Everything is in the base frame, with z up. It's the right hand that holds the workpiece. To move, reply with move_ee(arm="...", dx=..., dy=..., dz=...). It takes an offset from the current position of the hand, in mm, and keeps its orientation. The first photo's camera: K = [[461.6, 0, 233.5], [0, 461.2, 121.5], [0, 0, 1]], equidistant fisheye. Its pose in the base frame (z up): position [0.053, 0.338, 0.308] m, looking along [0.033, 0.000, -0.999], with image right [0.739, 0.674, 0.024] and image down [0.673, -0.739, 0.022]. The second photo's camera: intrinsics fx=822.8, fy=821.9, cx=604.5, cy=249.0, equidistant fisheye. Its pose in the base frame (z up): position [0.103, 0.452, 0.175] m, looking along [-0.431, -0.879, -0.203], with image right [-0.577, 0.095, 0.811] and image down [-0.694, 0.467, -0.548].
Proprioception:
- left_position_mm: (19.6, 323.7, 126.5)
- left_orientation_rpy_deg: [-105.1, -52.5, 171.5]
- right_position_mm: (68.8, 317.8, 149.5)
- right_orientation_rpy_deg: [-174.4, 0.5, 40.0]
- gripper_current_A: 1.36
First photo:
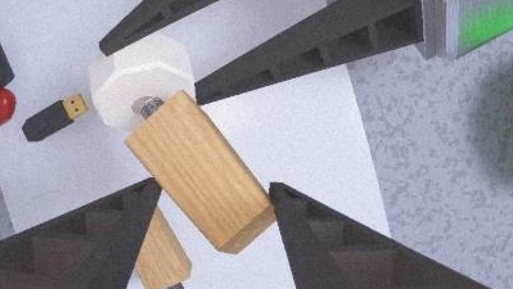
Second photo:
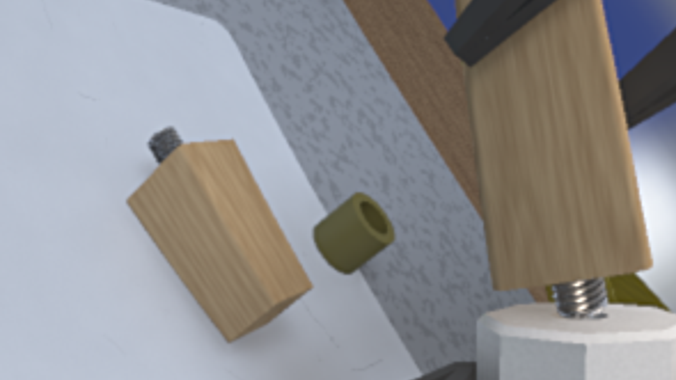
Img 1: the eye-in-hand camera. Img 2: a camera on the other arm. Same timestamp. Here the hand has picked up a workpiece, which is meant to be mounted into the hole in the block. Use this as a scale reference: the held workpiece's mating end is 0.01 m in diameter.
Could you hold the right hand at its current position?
move_ee(arm="right", dx=0.0, dy=0.0, dz=0.0)
